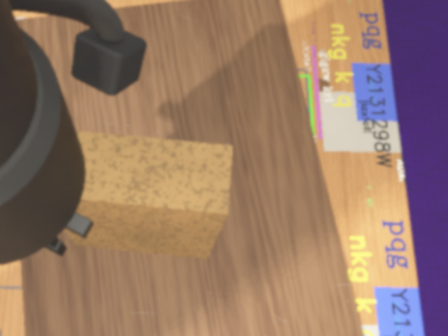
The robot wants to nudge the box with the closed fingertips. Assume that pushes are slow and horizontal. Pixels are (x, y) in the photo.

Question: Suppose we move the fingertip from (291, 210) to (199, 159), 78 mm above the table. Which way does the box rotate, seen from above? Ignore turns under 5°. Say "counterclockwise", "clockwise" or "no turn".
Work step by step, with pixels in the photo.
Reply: In the photo, it goes mostly left.
The center of mass is at (141, 203). Projected to the push's height, it's at (139, 185).
The push's line passes above the center of mass.
Pushing left, above the center of mass, turns it counterclockwise.
Answer: counterclockwise
